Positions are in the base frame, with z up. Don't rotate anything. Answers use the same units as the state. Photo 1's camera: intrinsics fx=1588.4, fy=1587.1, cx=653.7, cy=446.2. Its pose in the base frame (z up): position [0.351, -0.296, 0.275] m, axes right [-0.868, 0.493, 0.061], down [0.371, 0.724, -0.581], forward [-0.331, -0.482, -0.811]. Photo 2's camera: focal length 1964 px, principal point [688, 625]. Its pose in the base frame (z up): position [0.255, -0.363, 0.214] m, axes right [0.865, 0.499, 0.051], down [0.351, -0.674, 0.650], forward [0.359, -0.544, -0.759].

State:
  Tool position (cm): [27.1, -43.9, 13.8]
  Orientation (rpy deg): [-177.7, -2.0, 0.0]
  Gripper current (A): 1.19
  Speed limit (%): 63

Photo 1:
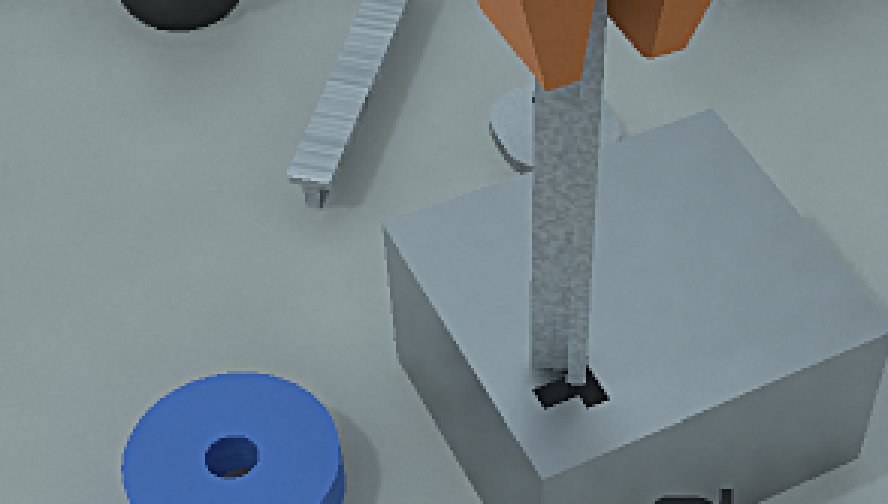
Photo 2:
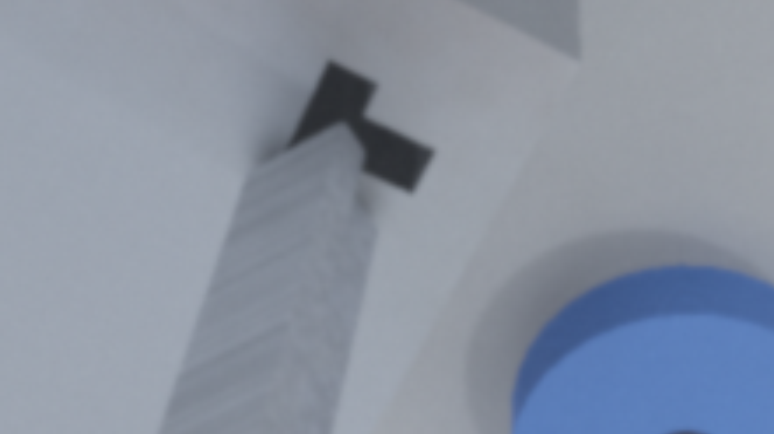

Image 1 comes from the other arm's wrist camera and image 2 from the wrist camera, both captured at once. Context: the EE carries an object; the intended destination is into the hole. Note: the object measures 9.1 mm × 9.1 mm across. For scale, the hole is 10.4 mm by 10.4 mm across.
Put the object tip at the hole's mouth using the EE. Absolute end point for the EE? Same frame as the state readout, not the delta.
[27.2, -43.4, 13.7]
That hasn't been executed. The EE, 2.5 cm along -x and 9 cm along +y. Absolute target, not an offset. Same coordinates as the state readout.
[24.6, -34.9, 13.8]
